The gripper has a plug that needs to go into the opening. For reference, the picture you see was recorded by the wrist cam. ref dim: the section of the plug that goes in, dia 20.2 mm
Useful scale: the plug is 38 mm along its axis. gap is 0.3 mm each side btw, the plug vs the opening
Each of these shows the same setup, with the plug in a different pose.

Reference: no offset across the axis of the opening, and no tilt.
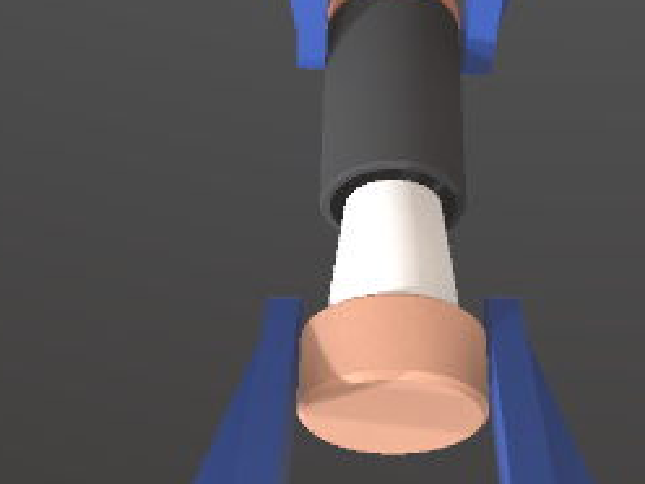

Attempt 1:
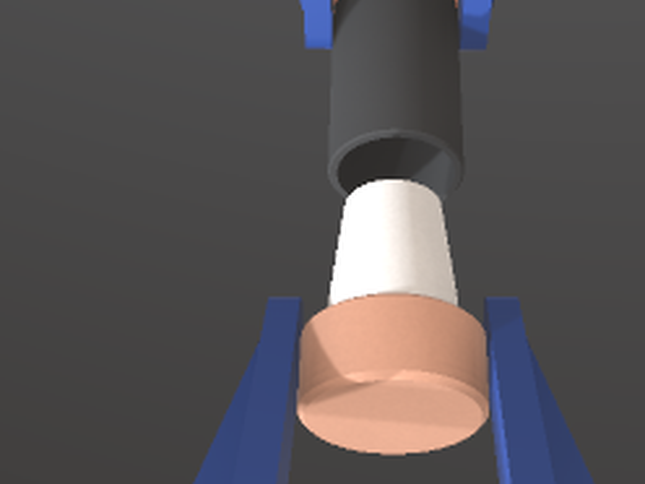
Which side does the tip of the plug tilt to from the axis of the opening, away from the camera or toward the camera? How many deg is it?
0 deg
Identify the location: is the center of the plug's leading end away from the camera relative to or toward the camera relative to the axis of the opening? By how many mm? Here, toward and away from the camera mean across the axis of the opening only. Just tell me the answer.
Toward, 8 mm
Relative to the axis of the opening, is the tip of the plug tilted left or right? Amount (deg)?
0 deg
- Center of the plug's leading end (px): (393, 208)

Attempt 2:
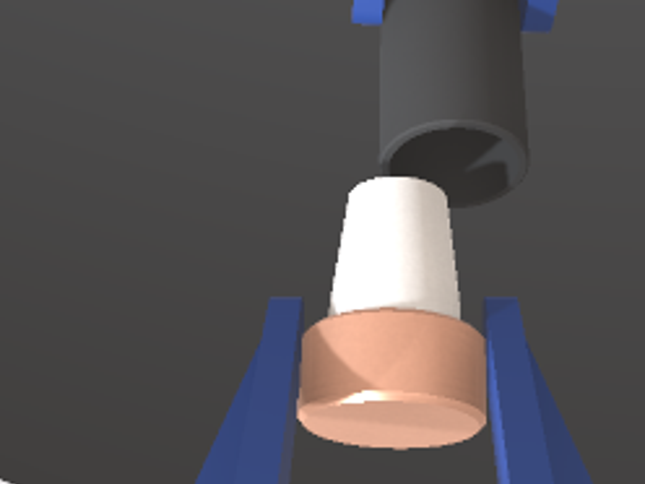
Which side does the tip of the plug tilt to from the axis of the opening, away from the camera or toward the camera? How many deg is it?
Toward, 7 deg
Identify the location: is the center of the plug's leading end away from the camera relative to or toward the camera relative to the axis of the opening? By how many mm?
Away, 4 mm
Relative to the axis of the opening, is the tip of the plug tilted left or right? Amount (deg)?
Right, 1 deg
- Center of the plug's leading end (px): (397, 200)

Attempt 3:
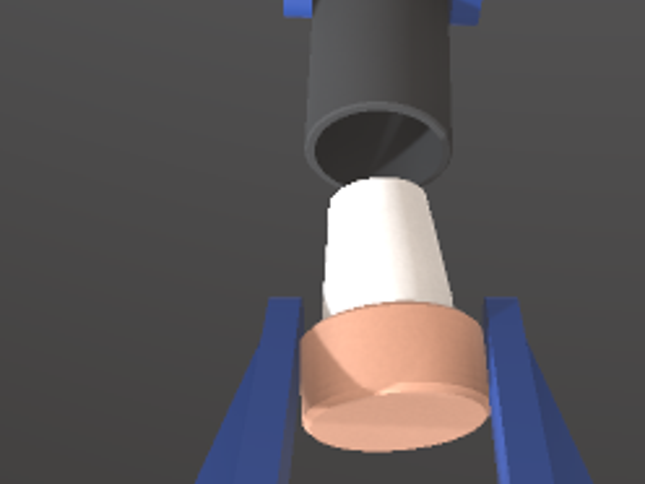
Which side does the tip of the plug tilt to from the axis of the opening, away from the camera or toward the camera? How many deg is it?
Toward, 6 deg
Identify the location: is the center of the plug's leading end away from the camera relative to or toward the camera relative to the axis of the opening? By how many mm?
Away, 5 mm
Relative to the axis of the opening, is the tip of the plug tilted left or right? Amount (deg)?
Left, 5 deg
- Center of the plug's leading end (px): (378, 203)

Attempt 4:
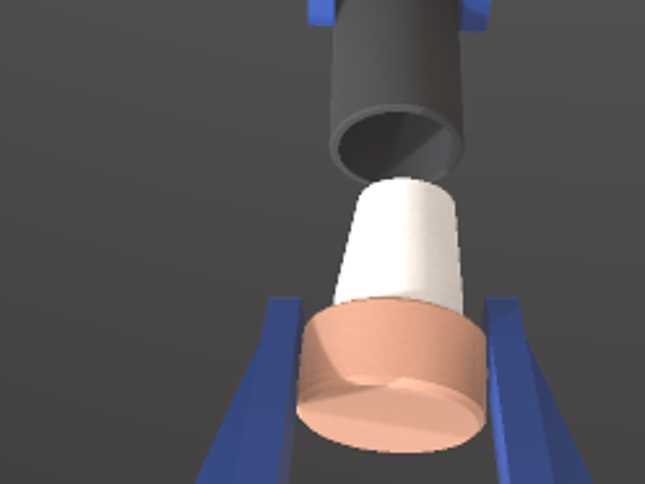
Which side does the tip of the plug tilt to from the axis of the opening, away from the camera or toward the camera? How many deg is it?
Toward, 3 deg
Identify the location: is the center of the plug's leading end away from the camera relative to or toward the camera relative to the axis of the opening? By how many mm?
Toward, 8 mm
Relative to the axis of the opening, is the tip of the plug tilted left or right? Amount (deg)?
Right, 4 deg
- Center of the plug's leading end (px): (406, 206)

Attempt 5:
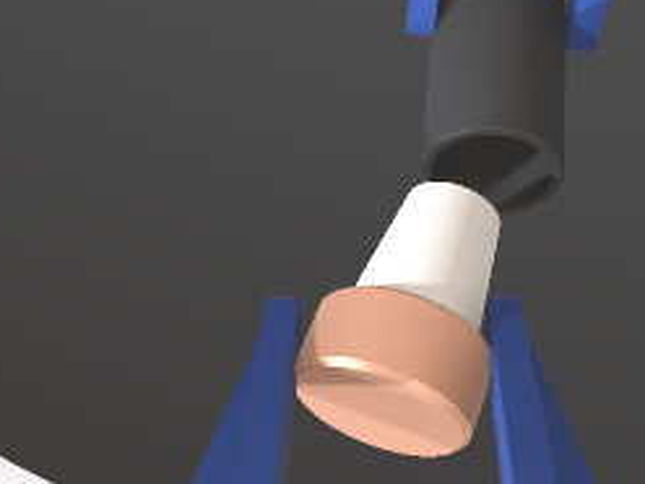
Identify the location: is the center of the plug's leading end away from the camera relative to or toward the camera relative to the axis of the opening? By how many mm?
Toward, 1 mm
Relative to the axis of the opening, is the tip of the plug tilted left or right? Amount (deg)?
Right, 14 deg
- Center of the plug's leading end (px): (453, 212)

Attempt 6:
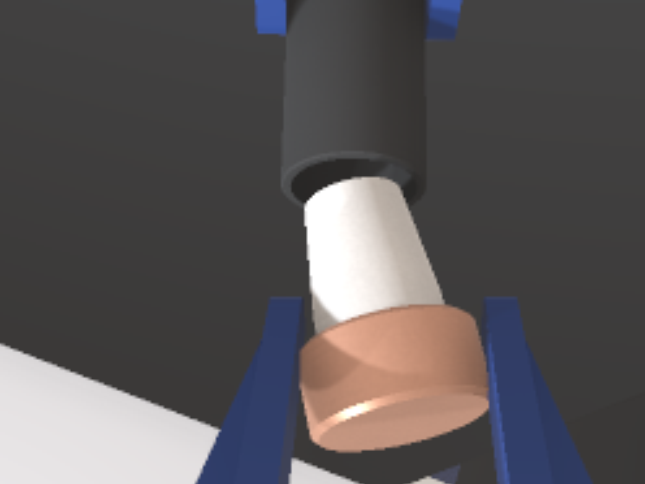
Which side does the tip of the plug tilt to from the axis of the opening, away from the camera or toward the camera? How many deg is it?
0 deg
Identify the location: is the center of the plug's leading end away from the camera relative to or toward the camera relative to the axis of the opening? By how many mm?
Toward, 2 mm
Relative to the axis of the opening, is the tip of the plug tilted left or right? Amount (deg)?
Left, 12 deg
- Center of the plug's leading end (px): (353, 201)

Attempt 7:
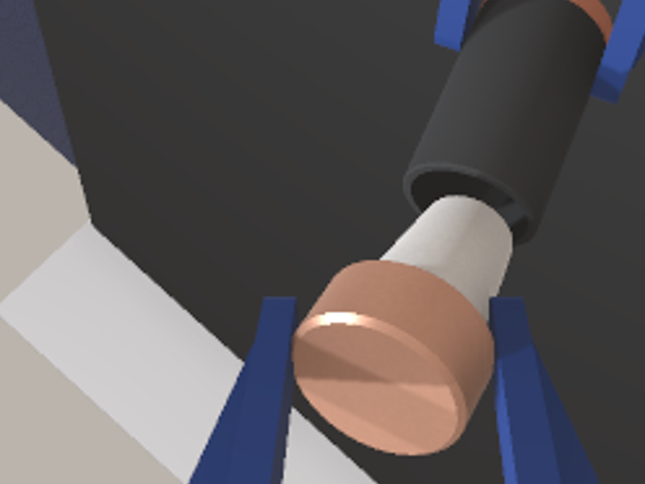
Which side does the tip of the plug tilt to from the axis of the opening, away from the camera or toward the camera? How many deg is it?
Away, 18 deg
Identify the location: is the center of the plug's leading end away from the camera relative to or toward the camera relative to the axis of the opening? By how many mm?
Away, 2 mm
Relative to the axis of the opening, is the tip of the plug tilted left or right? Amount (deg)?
Right, 6 deg
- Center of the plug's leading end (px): (468, 234)
